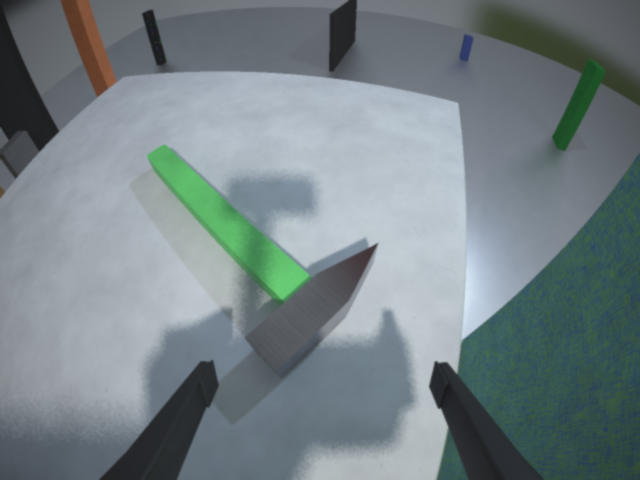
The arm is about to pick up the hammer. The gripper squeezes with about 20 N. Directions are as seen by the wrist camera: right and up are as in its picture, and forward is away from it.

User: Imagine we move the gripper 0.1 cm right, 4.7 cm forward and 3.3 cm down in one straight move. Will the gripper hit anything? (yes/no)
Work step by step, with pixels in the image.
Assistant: Path of the gripper's tip: [323, 378] to [323, 394]
Height above the table: 5.6 cm to -0.1 cm
After 5.1 cm, a finger hits the table at [245, 397].
Answer: yes
